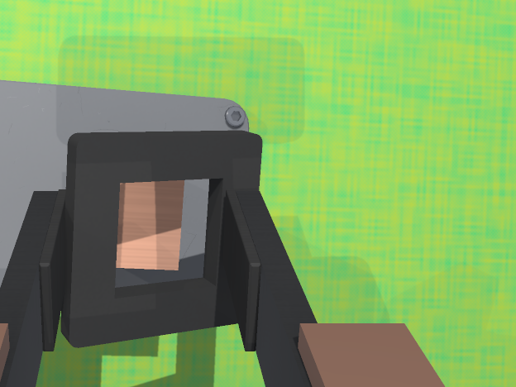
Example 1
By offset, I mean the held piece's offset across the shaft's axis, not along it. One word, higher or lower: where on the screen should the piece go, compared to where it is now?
higher
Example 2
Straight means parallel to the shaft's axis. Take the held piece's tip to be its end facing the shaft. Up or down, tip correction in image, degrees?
Down 8°
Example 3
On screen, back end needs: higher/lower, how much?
Higher, 8°
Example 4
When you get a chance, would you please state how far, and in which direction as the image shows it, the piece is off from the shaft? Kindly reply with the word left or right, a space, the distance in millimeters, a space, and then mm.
right 4.1 mm
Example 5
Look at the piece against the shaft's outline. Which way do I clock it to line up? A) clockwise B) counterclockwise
A
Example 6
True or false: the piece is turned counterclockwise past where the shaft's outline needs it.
True
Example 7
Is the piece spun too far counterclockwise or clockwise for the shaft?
Counterclockwise
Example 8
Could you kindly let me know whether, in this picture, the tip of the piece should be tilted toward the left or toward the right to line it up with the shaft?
The tip should be tilted toward the right.
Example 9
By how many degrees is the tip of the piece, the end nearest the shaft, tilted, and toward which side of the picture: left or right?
15° to the left
